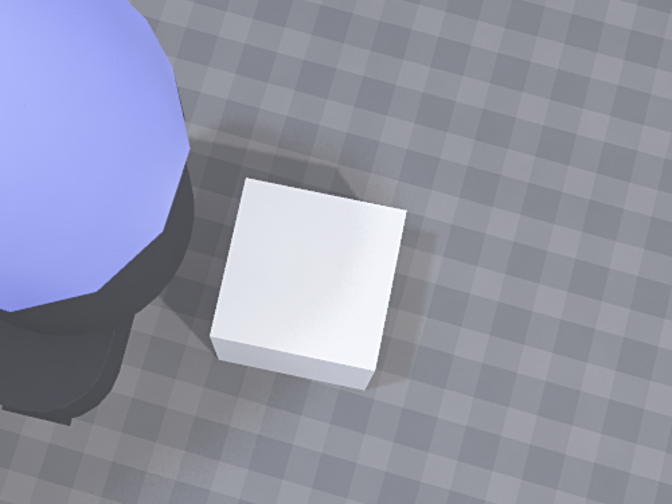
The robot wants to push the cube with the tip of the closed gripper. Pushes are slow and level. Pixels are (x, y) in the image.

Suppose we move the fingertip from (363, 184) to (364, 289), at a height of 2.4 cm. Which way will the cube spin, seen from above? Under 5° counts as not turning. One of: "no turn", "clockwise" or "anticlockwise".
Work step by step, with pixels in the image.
In the image, it goes mostly down.
The center of mass is at (307, 288).
The push's line passes right of the center of mass.
Pushing down, right of the center of mass, turns it clockwise.
Answer: clockwise
